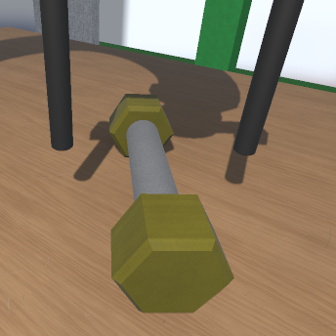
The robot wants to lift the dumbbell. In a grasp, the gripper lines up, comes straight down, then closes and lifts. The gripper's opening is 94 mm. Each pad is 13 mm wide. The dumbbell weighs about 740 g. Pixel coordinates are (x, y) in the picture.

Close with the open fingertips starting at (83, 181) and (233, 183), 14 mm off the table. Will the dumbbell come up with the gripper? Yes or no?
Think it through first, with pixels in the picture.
Way in: clear.
The fingers overlap it by 19 mm from their tips.
Width at the pads: 23 mm
Once gripped, the pads press on it head-on.
Weight: about 740 g
Center of mass: (150, 170), 3 mm horizontally from the middle of where it's gripped
The pads can hold that.
Answer: Yes
